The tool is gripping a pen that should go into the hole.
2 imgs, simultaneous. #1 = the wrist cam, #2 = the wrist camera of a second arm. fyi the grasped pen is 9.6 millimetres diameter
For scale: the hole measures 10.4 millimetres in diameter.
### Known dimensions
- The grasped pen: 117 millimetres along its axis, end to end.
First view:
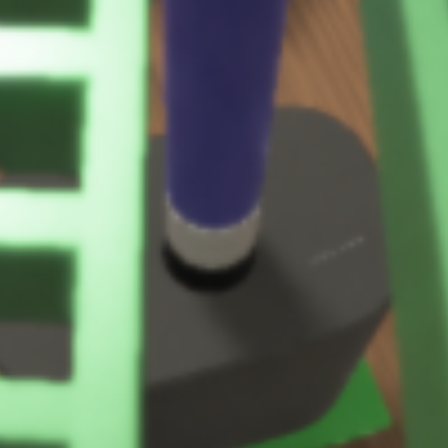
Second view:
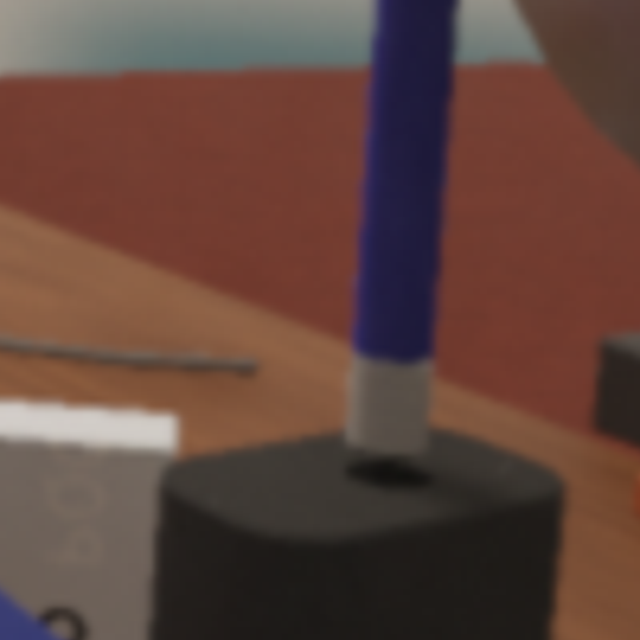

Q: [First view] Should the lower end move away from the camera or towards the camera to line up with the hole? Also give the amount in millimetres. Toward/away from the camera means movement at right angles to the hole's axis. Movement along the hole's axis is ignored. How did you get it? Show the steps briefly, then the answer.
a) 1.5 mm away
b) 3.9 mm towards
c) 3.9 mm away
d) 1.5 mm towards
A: The first view: lower end at (211, 231), hole at (209, 251)
The second view: lower end at (386, 450), hole at (388, 474)
Let g be the gap along the axis, d the offset away from the first view's camera, and s the offset to the right in the first view
s ≈ 0.1 mm
In the first view it looks 2.3 mm out along the axis: 0.35 g + 0.93 d = 2.3
In the second view it looks 2.8 mm out along the axis: 0.95 g + 0.28 d + 0.12 s = 2.8
Solving: g = 2.5 mm, d = 1.5 mm
So: d
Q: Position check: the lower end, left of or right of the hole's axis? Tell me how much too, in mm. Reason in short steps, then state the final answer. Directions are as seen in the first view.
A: Lower end at (211, 231), hole at (209, 251)
Gap along the axis ≈ 2.5 mm
Pushed straight in, it lands at (210, 239)
Its miss has a component of 0.7 px right
Scale that way ≈ 9.11 px/mm
Offset = 0.7 / 9.11 = 0.1 mm
So: right, 0.1 mm
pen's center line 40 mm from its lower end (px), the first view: (223, 37)
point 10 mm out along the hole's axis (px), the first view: (211, 218)
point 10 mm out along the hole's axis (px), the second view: (395, 392)
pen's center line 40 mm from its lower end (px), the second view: (409, 113)
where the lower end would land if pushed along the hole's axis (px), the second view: (384, 470)
